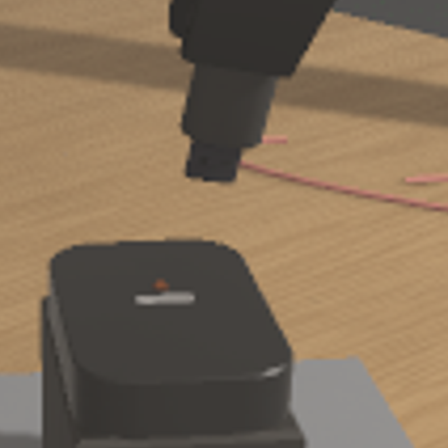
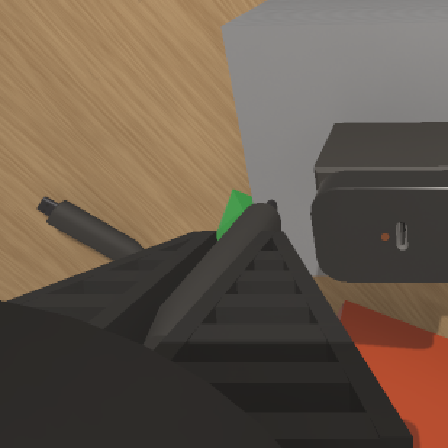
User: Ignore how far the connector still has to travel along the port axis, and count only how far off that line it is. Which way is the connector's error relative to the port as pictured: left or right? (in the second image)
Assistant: Left

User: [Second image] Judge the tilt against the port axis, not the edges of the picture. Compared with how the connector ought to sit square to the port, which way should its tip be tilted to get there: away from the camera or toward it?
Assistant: Toward it

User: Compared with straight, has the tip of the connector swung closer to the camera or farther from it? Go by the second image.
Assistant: farther

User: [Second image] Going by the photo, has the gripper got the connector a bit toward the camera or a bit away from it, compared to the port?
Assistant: A bit toward the camera, 1.1 mm.

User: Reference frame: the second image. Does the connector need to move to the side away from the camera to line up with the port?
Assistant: Yes
